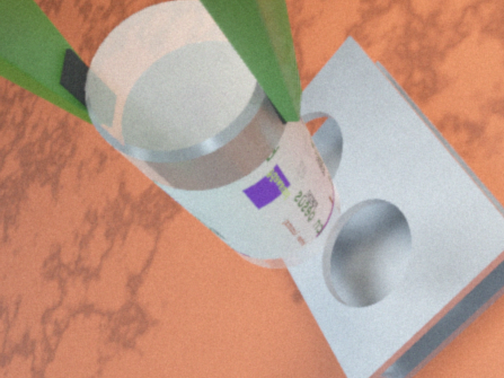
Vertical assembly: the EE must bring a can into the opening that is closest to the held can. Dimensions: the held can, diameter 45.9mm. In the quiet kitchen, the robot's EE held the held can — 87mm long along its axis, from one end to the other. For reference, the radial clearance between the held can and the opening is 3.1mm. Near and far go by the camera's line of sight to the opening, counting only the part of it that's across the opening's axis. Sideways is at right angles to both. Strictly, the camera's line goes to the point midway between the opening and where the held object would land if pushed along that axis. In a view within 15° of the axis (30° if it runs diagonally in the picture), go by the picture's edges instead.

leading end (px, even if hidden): [283, 213]
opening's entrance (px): [364, 252]
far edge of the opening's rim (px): [327, 236]
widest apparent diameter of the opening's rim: 112 px
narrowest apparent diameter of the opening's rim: 85 px
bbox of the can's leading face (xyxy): [230, 164, 336, 265]
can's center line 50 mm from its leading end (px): [232, 149]
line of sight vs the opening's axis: 42 degrees
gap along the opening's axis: 51 mm
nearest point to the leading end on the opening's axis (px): [282, 217]
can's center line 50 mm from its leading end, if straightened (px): [166, 163]
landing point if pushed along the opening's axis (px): [364, 249]
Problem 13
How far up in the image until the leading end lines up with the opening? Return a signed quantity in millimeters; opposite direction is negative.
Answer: -1
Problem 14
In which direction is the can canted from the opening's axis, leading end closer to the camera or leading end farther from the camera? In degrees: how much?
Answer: farther, 25 degrees
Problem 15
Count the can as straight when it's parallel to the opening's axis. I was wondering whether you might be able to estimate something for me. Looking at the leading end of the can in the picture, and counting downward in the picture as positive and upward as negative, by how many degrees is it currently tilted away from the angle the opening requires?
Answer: +14°
